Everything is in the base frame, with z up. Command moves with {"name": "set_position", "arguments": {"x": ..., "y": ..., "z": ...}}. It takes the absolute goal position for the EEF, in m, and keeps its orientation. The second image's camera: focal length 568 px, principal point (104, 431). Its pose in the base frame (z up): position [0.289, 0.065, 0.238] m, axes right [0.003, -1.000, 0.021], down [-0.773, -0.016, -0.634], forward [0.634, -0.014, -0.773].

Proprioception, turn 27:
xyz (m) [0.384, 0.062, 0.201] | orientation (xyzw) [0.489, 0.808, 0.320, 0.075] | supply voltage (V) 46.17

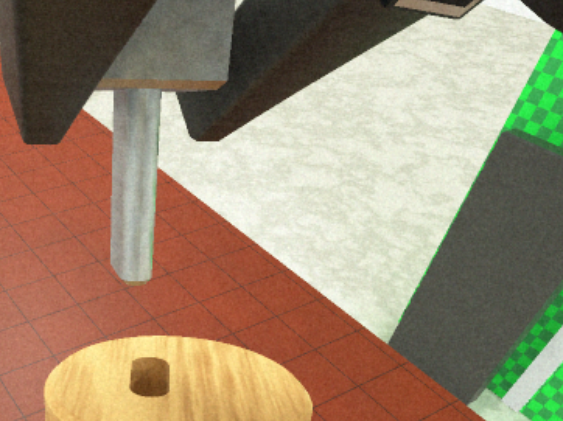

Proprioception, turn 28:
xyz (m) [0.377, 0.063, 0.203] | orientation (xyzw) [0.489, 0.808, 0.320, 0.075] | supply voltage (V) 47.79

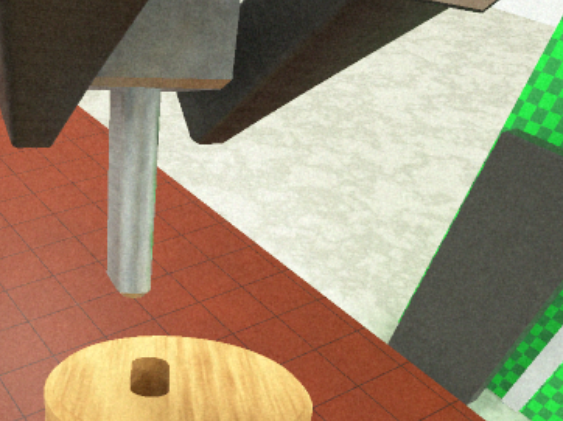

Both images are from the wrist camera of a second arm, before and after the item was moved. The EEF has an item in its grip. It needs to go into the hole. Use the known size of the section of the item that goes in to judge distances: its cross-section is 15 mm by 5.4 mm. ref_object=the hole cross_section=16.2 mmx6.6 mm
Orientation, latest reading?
[0.489, 0.808, 0.320, 0.075]
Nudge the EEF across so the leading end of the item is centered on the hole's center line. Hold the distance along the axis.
{"name": "set_position", "arguments": {"x": 0.373, "y": 0.059, "z": 0.205}}
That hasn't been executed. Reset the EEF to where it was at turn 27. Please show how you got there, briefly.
Now at [0.377, 0.063, 0.203]
Move by [0.007, -0.001, -0.002]
x: 0.377 + 0.007 = 0.384
y: 0.063 - 0.001 = 0.062
z: 0.203 - 0.002 = 0.201
Final answer: {"name": "set_position", "arguments": {"x": 0.384, "y": 0.062, "z": 0.201}}
